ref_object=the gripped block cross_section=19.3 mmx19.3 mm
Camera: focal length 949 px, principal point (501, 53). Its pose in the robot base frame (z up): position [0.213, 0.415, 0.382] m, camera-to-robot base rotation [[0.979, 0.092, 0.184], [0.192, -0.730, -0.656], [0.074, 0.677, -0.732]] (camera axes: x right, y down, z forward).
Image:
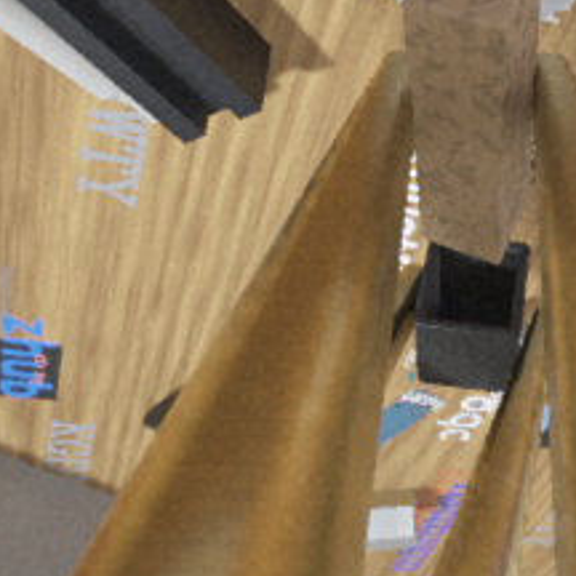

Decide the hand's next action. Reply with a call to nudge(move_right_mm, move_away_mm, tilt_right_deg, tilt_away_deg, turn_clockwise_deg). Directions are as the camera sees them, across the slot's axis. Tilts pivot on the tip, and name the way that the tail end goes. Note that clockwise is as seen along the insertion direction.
nudge(-0.1, -2.1, 1, -1, -15)
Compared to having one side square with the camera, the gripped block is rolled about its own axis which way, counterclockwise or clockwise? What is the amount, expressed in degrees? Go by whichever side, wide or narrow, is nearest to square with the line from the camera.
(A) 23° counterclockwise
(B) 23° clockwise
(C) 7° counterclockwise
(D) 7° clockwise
B
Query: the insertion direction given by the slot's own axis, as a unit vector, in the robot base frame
[0.16, -0.98, -0.09]
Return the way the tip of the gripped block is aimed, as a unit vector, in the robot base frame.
[0.18, -0.98, -0.06]
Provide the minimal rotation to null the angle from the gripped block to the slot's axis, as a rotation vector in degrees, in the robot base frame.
[1, 0, -1]
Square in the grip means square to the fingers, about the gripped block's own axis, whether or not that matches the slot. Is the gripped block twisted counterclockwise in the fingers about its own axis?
no
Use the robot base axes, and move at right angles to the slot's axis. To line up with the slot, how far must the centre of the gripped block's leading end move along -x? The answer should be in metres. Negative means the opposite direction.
+0.0002
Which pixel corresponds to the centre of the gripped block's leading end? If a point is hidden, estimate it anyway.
(476, 220)
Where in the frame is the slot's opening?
(473, 282)
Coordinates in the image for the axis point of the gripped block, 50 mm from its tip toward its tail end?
(474, 77)
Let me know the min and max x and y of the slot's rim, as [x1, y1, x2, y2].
[425, 241, 519, 325]
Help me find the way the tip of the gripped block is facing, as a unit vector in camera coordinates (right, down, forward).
[-0.01, 0.69, 0.72]
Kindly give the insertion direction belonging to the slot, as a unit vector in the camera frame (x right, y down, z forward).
[-0.04, 0.67, 0.74]
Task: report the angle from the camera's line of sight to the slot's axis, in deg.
29°
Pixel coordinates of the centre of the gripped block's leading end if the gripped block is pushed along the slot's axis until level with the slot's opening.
(474, 274)
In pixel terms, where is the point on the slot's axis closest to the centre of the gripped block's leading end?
(475, 228)
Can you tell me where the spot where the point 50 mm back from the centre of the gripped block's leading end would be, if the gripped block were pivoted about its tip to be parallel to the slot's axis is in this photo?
(480, 82)
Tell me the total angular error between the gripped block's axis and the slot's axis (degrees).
2°
